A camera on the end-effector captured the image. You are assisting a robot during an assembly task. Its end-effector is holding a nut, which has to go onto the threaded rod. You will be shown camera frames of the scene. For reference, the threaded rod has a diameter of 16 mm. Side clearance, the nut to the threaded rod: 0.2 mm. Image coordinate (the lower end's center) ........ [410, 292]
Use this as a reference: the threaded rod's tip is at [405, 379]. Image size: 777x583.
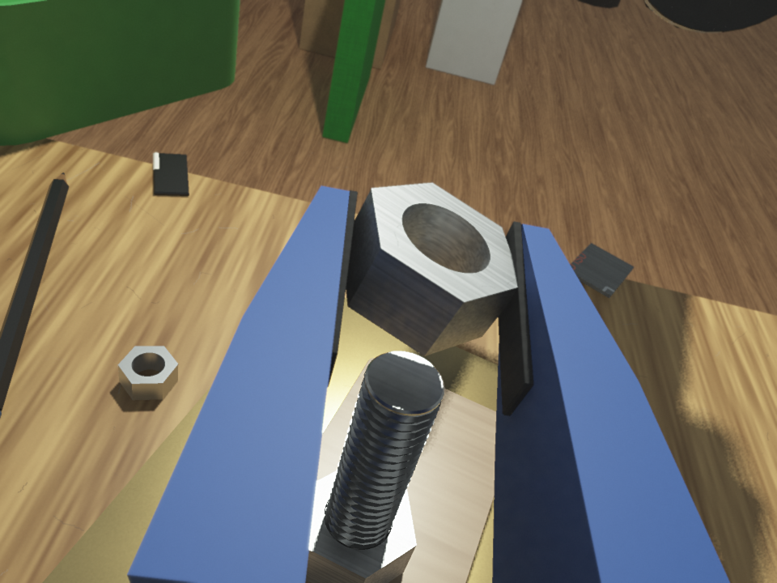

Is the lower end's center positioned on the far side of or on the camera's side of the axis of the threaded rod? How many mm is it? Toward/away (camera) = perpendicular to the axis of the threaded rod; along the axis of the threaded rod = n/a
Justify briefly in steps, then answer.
Lower end at [410, 292], threaded rod at [405, 379]
Gap along the axis ≈ 17.1 mm
Pushed straight on, it lands at [390, 357]
Its miss has a component of 16.8 px away from the camera
Scale that way ≈ 3.81 px/mm
Offset = 16.8 / 3.81 = 4.4 mm
Answer: Far side, 4.4 mm
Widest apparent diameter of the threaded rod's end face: 77 px
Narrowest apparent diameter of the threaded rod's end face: 56 px
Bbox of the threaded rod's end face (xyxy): [367, 351, 442, 410]
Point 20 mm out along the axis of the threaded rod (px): [432, 302]
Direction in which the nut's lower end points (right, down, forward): [-0.42, 0.67, 0.62]
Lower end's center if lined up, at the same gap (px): [427, 315]
